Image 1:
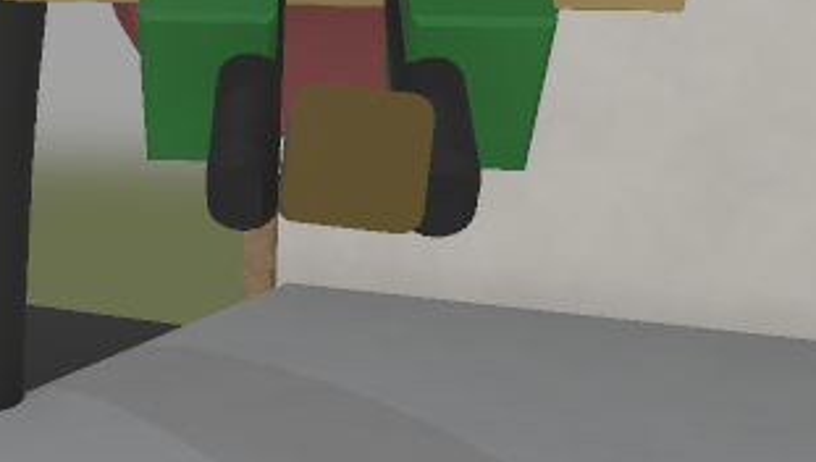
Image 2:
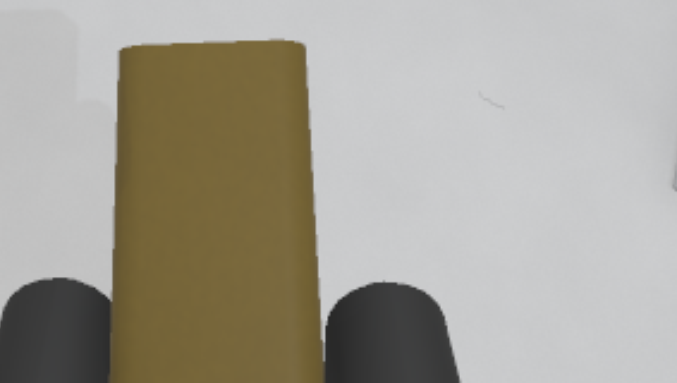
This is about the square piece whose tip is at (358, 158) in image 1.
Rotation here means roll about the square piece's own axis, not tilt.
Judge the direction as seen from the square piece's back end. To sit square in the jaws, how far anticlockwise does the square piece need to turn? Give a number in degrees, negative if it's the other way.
-4.8
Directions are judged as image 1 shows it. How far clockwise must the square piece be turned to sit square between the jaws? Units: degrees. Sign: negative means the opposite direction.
-4.8
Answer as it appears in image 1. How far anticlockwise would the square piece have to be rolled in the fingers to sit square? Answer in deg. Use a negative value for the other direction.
4.8
